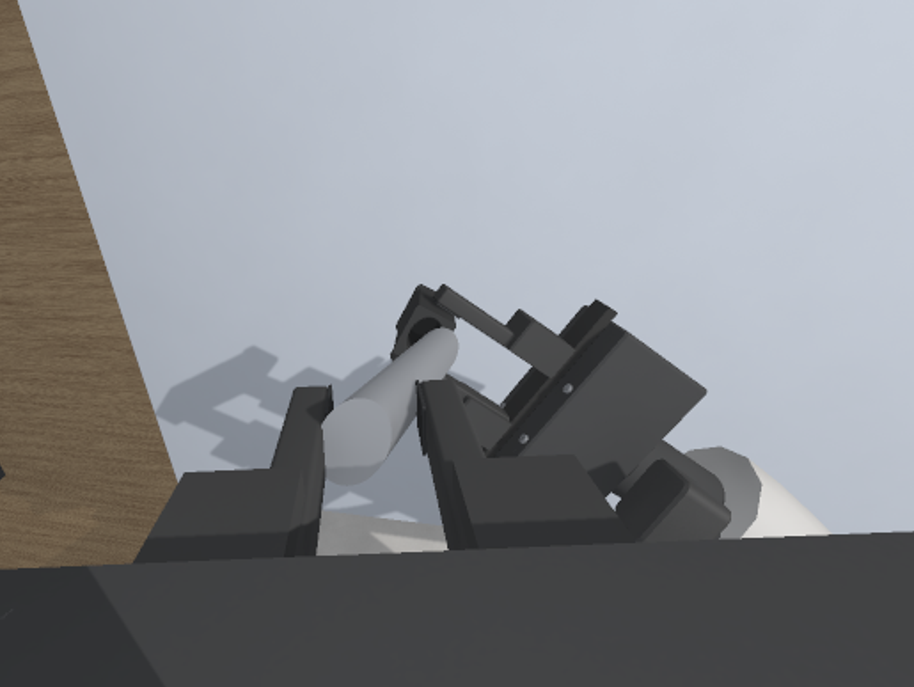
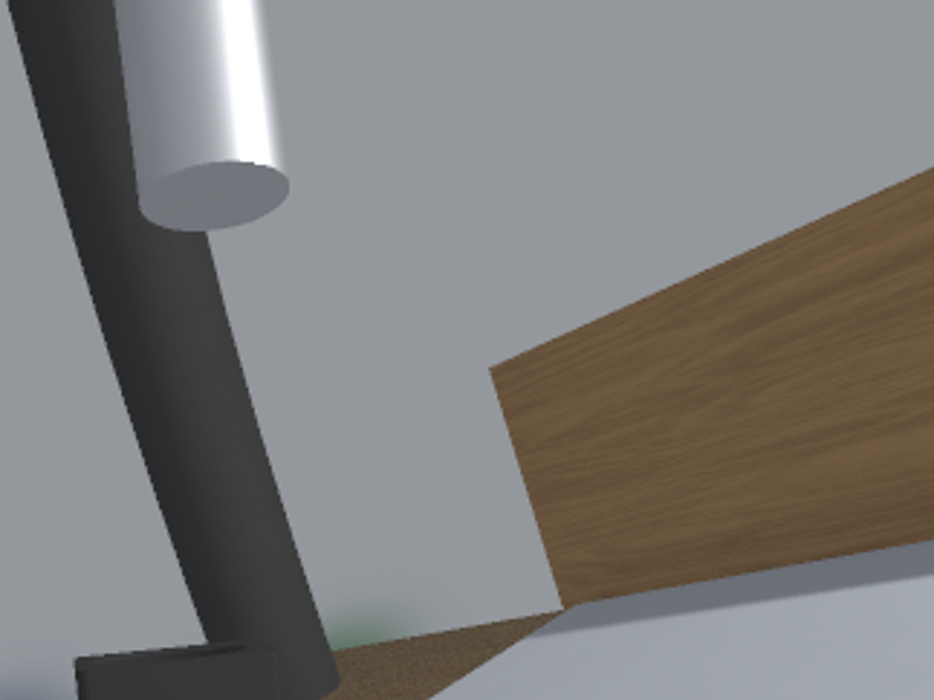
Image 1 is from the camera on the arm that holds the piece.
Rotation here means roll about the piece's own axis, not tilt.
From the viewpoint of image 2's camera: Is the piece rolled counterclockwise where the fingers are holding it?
Yes
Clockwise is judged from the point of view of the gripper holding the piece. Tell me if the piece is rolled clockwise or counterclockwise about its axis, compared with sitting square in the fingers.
Clockwise
